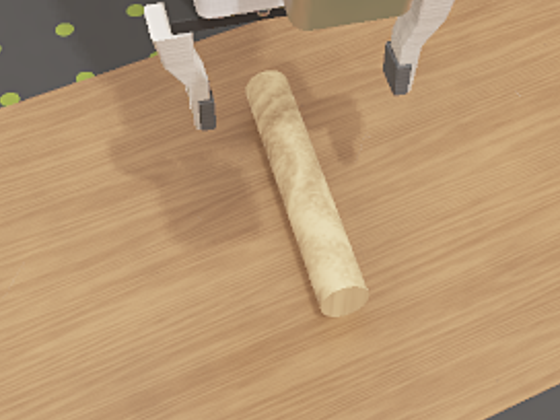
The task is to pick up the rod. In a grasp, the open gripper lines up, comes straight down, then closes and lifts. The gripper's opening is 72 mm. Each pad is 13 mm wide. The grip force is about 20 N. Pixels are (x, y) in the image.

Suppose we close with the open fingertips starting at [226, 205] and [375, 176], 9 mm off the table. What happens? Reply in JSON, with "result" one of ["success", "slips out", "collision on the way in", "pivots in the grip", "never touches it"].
{"result": "success"}
